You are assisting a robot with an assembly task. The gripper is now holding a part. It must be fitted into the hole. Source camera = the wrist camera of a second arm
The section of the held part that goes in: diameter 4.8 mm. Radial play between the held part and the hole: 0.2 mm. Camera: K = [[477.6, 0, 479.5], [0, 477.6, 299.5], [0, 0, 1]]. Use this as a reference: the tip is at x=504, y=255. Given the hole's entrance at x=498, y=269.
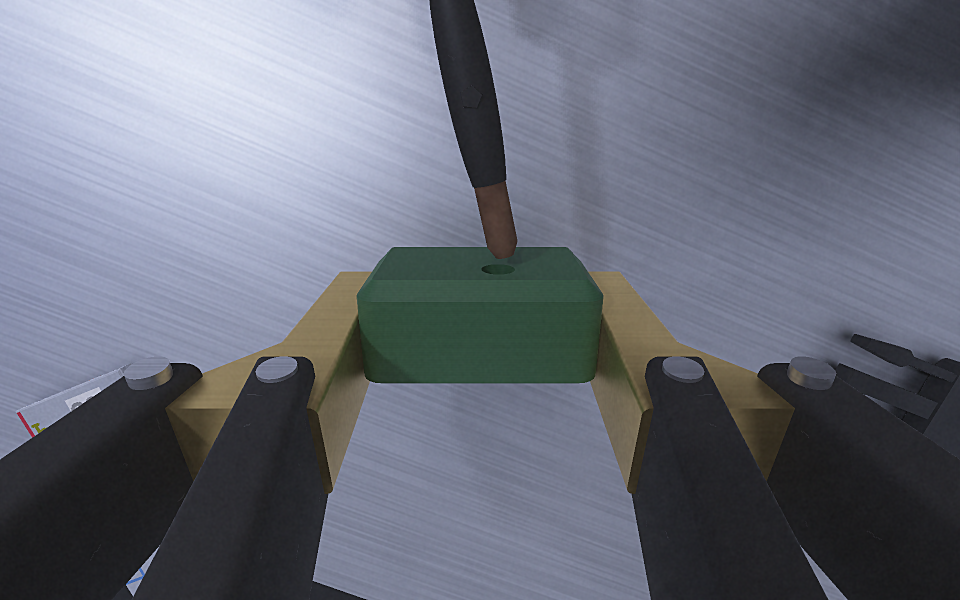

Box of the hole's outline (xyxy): [481, 264, 514, 274]
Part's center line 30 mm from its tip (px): x=460, y=44
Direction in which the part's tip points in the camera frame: [0.22, 0.91, 0.35]
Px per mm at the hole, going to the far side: 2.0
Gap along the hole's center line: 2.1 mm
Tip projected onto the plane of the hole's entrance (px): x=504, y=268
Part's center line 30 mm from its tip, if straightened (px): x=509, y=38
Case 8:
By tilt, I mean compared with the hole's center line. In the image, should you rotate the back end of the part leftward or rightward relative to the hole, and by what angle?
Rightward, 13°
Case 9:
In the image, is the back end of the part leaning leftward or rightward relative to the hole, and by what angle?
Leftward, 13°
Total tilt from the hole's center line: 13 degrees
